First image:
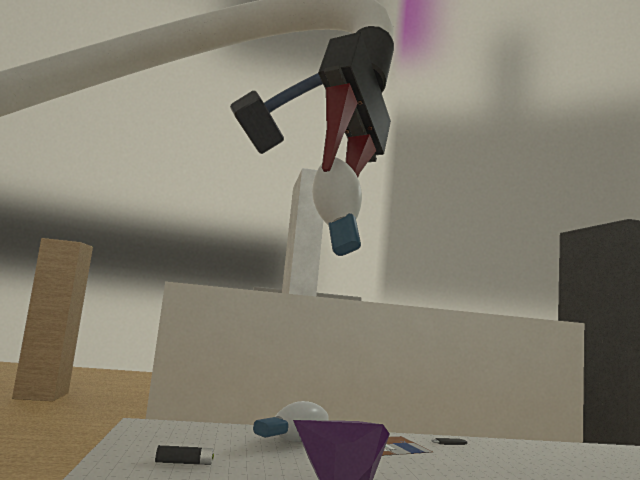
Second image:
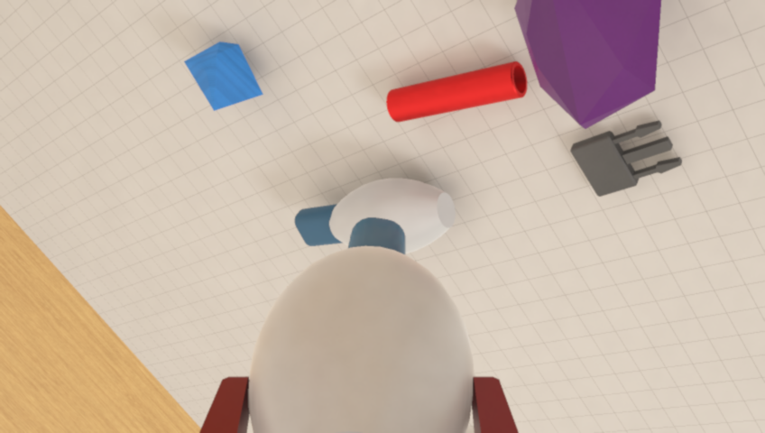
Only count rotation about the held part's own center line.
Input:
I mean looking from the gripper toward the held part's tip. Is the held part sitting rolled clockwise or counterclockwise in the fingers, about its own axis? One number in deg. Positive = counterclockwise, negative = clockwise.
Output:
-8
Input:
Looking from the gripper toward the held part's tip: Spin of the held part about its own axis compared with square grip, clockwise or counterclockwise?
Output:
Clockwise
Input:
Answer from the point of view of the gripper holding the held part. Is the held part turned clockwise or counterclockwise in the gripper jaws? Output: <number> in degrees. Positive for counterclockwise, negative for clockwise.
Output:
-8
